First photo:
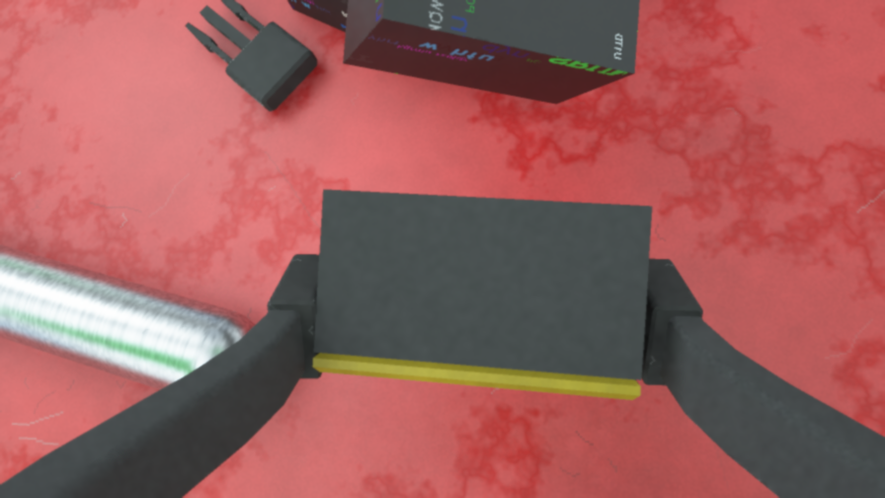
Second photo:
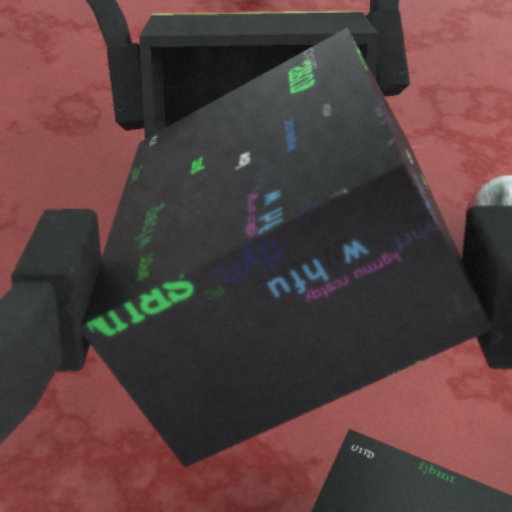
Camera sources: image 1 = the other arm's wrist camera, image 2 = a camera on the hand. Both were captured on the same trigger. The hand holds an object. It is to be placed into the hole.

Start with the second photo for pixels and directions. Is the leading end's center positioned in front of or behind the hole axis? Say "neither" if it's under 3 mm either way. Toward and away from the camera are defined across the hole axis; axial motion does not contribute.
neither
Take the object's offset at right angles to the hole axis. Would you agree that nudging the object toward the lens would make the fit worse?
No
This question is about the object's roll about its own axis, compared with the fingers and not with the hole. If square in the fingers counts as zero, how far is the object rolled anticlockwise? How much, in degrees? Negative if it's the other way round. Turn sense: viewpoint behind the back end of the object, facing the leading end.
29
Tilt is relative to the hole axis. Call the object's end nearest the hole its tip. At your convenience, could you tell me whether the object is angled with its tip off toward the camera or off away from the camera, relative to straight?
Toward
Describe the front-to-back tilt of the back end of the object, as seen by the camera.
Leaning away from the camera
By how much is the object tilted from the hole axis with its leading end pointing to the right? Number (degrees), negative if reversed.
1
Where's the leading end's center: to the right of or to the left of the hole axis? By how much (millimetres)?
2 mm right
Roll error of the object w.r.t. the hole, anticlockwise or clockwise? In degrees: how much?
29° anticlockwise
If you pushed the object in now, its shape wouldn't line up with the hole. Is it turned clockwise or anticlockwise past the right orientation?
It's turned anticlockwise past it.
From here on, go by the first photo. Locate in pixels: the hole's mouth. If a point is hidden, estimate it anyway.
(489, 203)
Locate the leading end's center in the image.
(484, 68)
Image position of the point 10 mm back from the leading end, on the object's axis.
(488, 11)
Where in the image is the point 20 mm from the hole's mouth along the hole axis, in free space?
(496, 85)
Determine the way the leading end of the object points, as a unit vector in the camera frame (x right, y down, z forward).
[-0.08, 1.00, -0.04]
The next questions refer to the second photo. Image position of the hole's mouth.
(259, 106)
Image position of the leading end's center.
(273, 142)
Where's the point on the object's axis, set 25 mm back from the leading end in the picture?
(277, 198)
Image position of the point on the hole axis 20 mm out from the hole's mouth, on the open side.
(261, 134)
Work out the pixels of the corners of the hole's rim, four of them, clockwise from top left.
(150, 46), (367, 43), (362, 162), (156, 165)
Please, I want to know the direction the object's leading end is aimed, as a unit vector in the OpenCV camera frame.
[0.01, -0.41, 0.91]
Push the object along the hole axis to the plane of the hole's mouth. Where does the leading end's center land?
(270, 108)
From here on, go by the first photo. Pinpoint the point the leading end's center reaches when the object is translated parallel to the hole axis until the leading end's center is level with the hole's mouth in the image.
(476, 202)
